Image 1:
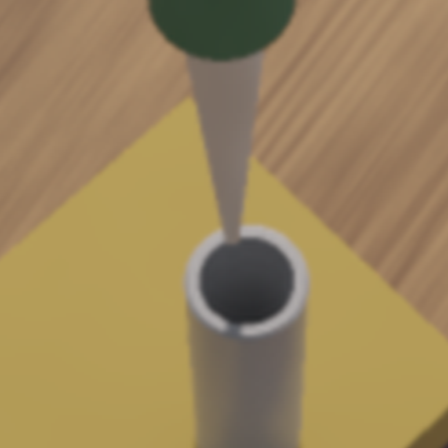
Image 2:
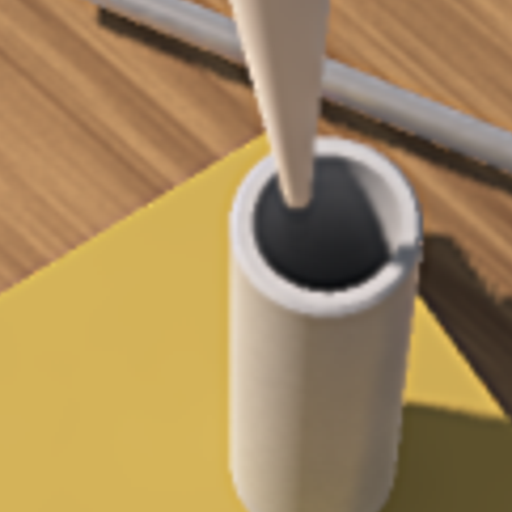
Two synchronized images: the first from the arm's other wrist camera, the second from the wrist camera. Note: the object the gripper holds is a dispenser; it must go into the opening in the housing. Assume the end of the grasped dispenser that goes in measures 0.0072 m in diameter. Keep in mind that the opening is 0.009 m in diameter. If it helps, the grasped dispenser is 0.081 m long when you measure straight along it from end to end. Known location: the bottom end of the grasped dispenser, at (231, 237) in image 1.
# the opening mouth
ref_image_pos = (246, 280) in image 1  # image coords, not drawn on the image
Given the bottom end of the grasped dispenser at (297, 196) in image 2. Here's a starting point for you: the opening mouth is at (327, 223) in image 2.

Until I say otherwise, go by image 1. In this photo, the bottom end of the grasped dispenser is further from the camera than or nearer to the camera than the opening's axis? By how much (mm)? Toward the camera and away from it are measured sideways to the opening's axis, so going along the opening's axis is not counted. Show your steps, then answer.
Image 1: tip at (231, 237), opening at (246, 280)
Image 2: tip at (297, 196), opening at (327, 223)
Let g be the gap along the axis, d the offset away from image 1's camera, and s the offset to the right in image 1
s ≈ -1.3 mm
In image 1 it looks 3.9 mm out along the axis: 0.39 g + 0.92 d + 0.01 s = 3.9
In image 2 it looks -1.8 mm across the axis (right is positive): -0.99 d + 0.1 s = -1.8
Solving: g = 6.1 mm, d = 1.7 mm
Final answer: further, 1.7 mm

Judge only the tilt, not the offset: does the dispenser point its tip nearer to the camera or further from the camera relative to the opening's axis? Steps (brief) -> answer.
Tip at (231, 237)
30 mm back along its center line: (224, 65)
If it were straight, that would be at (228, 81)
The difference has a component of 17.1 px further from the camera
At about 11.45 px/mm, that's 17.1 / 11.45 = 1.5 mm
Its top leans asin(1.5 / 30) = 3° that way, so its tip points nearer to the camera
Final answer: nearer
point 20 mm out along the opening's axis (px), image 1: (245, 188)
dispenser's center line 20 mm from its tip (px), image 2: (284, 41)
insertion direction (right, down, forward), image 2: [0.00, 0.29, 0.96]
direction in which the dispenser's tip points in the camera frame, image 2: [0.05, 0.29, 0.96]
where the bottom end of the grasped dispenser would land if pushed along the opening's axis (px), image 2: (296, 238)
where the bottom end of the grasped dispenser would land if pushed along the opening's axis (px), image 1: (232, 264)
